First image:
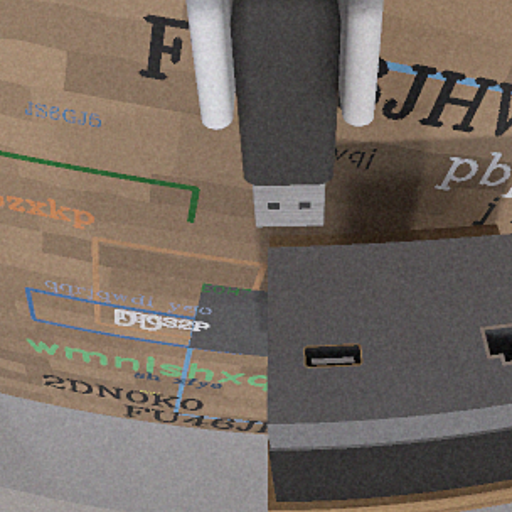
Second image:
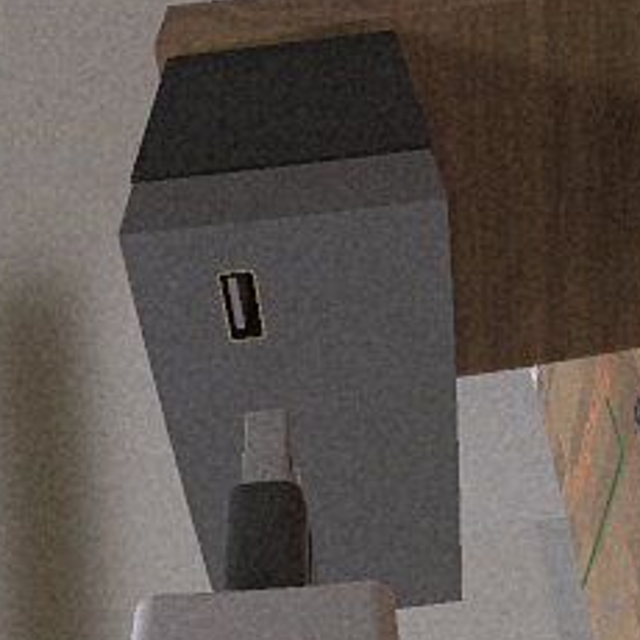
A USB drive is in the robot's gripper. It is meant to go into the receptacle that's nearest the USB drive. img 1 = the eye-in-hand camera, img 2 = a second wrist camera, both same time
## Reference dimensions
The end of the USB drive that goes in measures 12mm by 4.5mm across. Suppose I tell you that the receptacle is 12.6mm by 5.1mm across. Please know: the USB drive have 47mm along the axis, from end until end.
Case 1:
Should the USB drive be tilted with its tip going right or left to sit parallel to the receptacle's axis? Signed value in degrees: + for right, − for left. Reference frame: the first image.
0
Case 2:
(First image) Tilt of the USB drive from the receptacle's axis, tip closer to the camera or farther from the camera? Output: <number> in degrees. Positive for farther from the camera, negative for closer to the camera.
0
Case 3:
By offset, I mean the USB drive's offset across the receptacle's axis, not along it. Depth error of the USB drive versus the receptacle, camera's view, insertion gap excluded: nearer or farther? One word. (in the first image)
farther
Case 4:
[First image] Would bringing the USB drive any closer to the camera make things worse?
No
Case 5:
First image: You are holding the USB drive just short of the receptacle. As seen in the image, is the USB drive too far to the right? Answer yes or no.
No
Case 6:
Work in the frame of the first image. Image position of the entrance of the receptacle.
(332, 355)
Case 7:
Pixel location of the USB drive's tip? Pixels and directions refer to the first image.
(289, 217)
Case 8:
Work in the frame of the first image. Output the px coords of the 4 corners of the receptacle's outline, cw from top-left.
(304, 347), (359, 344), (361, 364), (305, 366)
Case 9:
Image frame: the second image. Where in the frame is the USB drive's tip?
(273, 447)
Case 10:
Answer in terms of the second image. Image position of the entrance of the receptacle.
(241, 306)
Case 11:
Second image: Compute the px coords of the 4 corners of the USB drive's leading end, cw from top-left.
(245, 410), (286, 407), (299, 482), (260, 485)
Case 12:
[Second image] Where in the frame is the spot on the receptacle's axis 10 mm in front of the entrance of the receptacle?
(239, 345)
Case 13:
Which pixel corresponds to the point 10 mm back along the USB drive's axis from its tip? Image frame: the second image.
(272, 512)
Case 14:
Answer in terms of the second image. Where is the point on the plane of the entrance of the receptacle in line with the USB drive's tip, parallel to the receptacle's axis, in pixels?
(274, 252)
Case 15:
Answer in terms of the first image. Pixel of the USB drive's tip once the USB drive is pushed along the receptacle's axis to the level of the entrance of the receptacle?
(292, 333)
